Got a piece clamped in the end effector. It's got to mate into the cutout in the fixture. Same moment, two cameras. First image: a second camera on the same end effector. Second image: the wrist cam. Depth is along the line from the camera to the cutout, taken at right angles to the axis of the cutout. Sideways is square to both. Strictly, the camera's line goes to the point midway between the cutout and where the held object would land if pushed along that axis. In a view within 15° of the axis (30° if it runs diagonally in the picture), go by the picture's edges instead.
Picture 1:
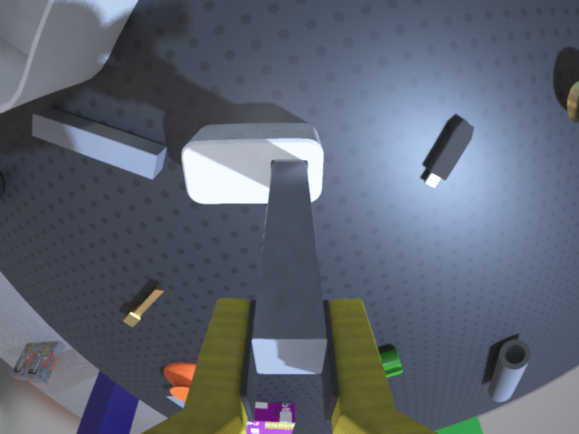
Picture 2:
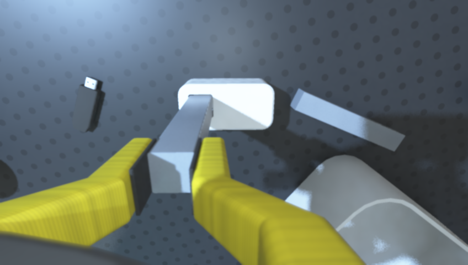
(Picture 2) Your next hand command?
It's lined up and straight, so push it straight in.
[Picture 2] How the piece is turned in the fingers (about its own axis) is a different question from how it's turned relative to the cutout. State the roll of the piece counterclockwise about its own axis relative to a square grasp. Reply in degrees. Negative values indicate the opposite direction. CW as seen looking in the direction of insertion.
0
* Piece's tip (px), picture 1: (289, 176)
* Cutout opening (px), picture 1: (289, 176)
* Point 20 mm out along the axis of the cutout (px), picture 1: (289, 199)
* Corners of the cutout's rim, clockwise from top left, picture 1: (270, 159), (308, 159), (307, 192), (271, 192)
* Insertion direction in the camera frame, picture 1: [0.00, -0.54, 0.84]
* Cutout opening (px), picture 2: (200, 106)
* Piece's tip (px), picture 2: (200, 106)
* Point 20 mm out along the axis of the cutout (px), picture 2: (197, 115)
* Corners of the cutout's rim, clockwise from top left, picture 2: (188, 94), (212, 94), (213, 117), (189, 118)
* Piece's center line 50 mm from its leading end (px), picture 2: (189, 133)
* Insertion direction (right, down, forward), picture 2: [-0.02, -0.33, 0.94]
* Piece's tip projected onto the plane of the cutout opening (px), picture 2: (200, 106)
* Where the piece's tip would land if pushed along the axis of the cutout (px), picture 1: (289, 176)
